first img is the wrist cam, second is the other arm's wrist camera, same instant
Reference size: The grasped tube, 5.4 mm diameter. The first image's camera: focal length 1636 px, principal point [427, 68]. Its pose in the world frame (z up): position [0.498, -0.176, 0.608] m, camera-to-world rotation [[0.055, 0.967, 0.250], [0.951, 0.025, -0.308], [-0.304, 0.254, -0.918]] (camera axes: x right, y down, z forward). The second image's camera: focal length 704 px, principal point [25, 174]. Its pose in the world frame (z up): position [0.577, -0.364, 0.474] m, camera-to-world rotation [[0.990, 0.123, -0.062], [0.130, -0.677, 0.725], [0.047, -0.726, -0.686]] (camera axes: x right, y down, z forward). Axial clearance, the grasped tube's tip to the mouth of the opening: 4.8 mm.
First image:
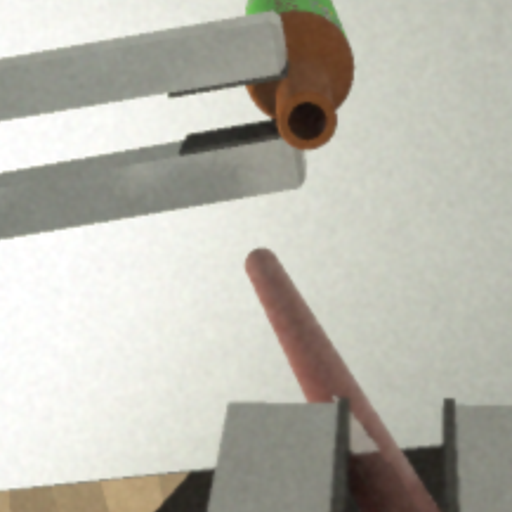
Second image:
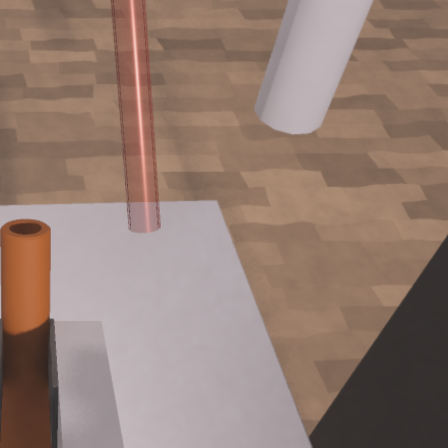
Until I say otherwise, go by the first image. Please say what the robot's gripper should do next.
Swing the grasped tube's rear end 4° to the left and 7° toward the bottom of the picture, pivoting on its tip. Move the grasped tube 7.7 mm to the right and 22.0 mm toward the top of the picture. Then push it straight in.
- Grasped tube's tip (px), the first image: [261, 264]
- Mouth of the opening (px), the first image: [307, 121]
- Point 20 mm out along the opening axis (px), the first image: [311, 145]
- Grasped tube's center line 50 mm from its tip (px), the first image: [292, 320]
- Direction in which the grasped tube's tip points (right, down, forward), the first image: [-0.18, -0.02, 0.98]
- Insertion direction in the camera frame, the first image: [-0.10, -0.15, 0.98]
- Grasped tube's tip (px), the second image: [144, 227]
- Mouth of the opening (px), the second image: [25, 227]
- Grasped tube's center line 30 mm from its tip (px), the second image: [131, 52]
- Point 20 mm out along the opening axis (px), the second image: [25, 125]
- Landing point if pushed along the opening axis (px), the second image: [143, 253]
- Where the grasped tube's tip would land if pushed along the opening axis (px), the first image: [261, 256]
